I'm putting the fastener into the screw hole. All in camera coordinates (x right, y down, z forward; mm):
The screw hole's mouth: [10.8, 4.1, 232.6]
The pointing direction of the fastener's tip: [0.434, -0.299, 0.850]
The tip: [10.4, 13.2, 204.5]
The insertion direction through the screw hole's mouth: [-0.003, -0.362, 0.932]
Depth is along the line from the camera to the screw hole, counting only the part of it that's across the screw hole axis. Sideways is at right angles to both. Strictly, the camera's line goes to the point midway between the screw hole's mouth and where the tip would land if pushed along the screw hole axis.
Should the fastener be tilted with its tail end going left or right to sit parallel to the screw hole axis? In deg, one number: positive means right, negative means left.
25

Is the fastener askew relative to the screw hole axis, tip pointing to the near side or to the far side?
far side

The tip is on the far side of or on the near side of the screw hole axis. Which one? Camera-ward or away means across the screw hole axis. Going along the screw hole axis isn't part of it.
near side

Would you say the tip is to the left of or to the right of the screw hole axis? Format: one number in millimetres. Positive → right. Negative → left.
0
